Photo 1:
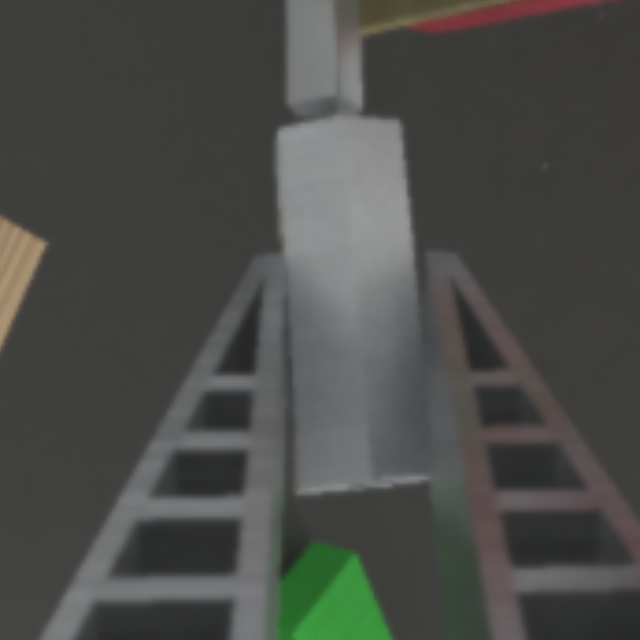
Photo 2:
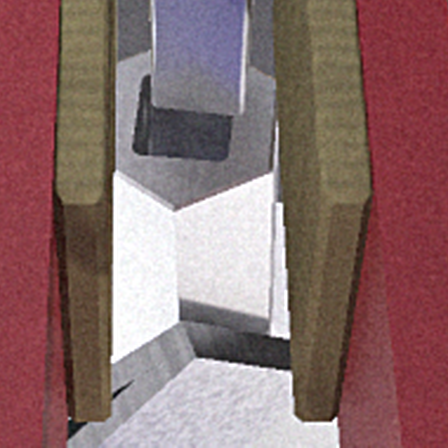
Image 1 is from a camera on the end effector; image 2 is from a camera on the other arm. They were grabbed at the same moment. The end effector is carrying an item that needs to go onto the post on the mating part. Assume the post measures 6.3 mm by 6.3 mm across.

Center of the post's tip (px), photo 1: (325, 118)
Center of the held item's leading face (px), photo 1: (336, 133)
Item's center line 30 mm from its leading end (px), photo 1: (361, 441)
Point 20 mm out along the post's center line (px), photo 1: (329, 313)
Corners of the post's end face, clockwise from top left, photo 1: (293, 116), (336, 109), (357, 120), (315, 128)
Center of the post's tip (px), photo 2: (202, 81)
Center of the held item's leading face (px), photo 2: (184, 117)
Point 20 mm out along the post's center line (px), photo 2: (199, 214)
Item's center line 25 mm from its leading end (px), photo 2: (190, 287)
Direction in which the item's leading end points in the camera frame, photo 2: [-0.04, -0.65, -0.76]
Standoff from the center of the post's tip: 2.1 mm
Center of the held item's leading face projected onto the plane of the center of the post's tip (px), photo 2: (184, 101)
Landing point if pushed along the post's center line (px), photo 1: (335, 113)
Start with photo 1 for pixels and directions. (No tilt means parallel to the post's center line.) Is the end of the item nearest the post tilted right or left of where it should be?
left
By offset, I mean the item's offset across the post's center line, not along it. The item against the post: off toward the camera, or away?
toward the camera
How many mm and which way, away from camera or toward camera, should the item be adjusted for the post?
1.7 mm away from the camera.
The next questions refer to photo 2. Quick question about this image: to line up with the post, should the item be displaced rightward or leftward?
It should be displaced rightward.
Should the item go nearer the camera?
No
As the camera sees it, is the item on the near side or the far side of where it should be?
the near side
